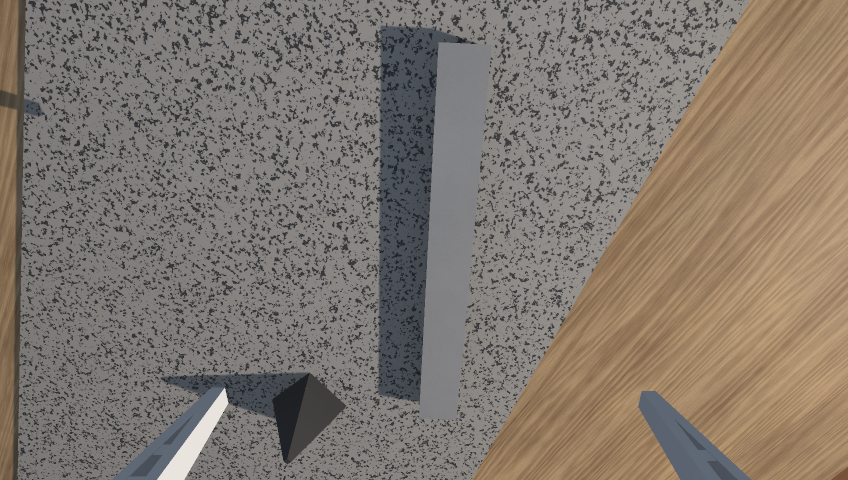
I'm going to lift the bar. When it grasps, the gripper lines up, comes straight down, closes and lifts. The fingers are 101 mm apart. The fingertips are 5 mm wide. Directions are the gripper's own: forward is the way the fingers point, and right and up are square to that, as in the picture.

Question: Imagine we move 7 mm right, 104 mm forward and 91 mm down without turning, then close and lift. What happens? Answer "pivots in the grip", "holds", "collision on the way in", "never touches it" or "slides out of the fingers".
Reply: holds
